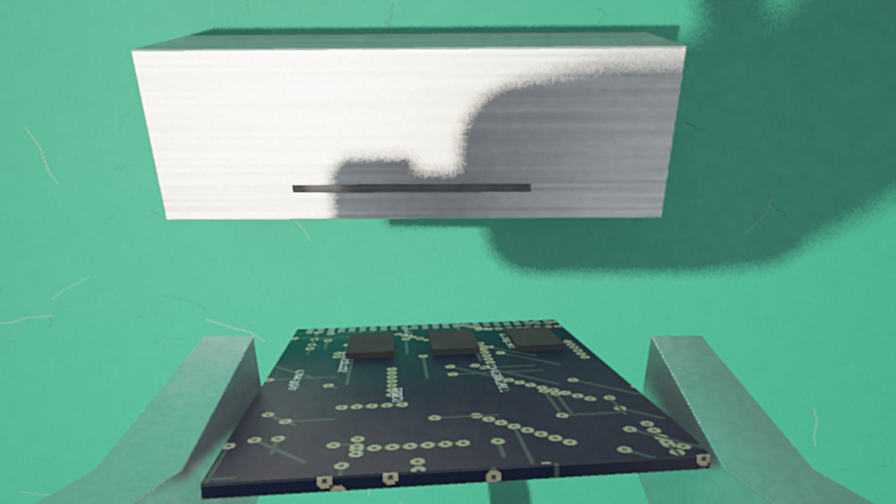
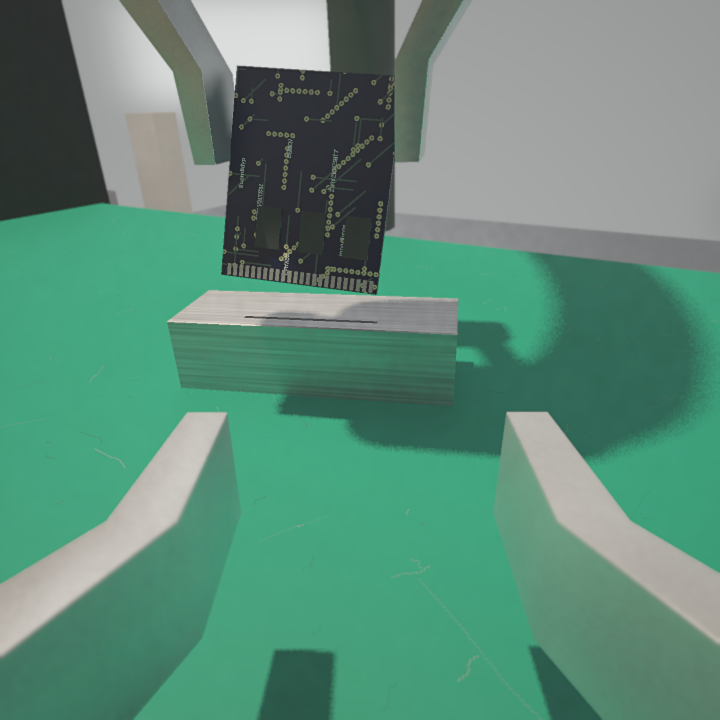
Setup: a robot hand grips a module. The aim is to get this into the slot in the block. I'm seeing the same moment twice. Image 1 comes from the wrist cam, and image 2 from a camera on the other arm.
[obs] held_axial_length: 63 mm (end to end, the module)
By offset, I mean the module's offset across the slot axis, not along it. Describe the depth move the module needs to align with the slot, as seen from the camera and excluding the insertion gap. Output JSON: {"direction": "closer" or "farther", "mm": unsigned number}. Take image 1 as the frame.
{"direction": "closer", "mm": 21.3}
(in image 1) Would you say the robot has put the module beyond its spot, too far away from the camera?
Yes
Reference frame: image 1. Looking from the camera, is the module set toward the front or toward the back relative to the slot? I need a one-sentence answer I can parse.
It is set toward the back.
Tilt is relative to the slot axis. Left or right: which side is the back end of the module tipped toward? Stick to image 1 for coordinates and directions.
Right
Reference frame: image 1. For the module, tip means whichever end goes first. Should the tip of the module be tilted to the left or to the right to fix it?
The tip should be tilted to the right.
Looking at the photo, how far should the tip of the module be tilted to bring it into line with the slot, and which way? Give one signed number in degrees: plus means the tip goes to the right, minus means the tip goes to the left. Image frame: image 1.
3°
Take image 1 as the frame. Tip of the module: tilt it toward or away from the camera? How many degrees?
Toward, 18°
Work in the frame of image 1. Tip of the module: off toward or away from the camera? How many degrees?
Away, 18°
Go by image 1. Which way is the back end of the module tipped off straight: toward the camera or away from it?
The back end is tipped toward the camera.
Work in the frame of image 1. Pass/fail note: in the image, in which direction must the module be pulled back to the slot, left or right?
Left
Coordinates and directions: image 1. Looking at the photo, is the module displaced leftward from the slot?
No
